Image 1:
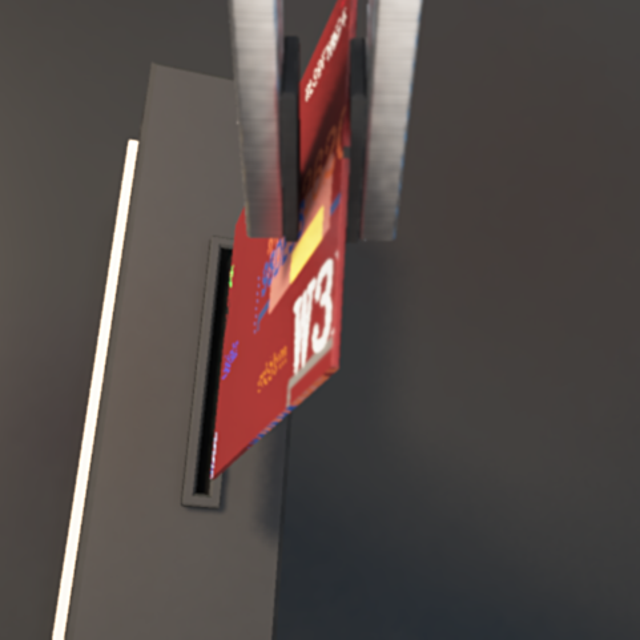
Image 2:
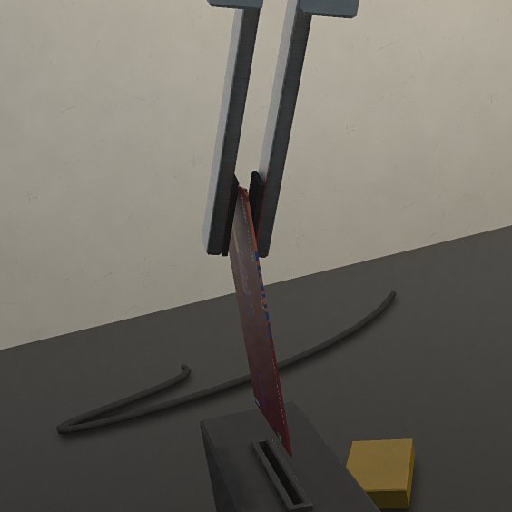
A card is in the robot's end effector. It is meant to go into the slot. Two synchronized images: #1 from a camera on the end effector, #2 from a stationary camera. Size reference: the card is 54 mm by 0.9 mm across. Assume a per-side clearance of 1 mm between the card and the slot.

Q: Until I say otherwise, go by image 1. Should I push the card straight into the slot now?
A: Yes. It's lined up and straight, so guide it straight in.
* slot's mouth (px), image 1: (215, 364)
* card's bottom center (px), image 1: (225, 346)
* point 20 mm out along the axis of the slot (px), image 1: (232, 338)
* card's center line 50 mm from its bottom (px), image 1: (279, 257)
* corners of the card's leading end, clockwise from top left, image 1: (234, 231), (238, 232), (215, 472), (210, 472)
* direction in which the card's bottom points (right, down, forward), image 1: [-0.29, 0.34, 0.89]
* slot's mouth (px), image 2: (278, 468)
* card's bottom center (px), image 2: (272, 427)
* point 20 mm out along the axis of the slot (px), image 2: (268, 414)
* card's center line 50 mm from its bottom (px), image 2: (248, 287)
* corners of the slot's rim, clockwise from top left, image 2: (257, 440), (265, 439), (303, 502), (293, 504)
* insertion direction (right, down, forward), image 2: [0.19, 0.97, 0.16]
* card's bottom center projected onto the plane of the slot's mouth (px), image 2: (279, 468)
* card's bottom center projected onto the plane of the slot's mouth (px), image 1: (213, 364)
